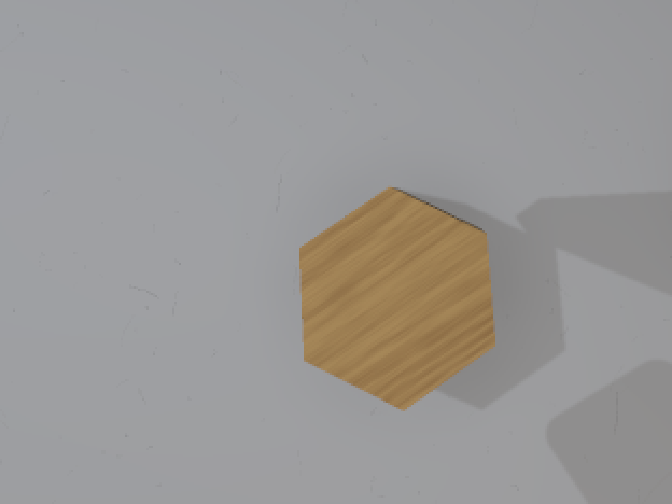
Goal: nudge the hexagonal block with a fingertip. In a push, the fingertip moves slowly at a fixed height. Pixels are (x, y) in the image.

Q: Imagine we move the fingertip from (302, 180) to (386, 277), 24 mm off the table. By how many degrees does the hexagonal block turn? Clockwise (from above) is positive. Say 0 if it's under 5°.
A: 0
